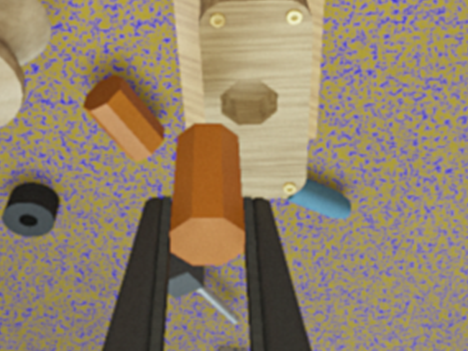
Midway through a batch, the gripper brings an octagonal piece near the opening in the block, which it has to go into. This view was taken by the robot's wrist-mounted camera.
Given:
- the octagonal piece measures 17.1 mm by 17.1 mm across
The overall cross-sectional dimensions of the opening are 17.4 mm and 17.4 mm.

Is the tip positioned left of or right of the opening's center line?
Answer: Left
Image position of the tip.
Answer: [207, 145]
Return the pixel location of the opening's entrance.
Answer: [249, 103]
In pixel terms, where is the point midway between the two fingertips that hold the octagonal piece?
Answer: [207, 207]
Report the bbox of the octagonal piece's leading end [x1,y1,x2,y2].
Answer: [177, 122, 238, 167]
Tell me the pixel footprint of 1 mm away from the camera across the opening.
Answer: 2.5
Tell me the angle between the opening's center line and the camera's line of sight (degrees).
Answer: 42 degrees
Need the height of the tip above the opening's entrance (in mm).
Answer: 17.0 mm
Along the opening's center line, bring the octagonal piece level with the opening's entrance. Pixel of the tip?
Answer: [208, 104]
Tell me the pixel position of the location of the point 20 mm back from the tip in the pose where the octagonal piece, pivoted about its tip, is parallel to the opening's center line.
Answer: [207, 205]
